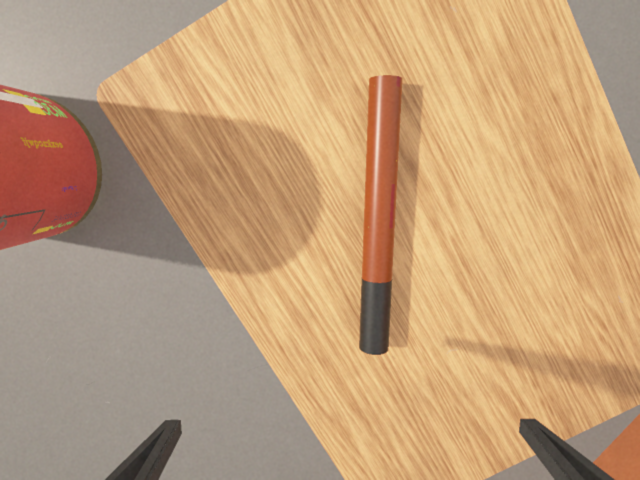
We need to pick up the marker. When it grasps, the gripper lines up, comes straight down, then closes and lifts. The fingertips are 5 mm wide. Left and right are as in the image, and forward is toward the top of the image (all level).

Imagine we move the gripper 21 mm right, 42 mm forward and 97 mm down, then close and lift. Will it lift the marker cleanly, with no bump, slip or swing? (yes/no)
yes

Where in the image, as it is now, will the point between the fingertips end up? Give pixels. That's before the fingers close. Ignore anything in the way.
(375, 228)

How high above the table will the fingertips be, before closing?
8 mm

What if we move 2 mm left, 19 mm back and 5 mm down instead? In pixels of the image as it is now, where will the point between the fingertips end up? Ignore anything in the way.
(343, 469)

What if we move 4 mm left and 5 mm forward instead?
(336, 409)

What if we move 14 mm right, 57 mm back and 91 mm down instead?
(360, 408)

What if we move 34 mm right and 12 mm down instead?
(451, 401)
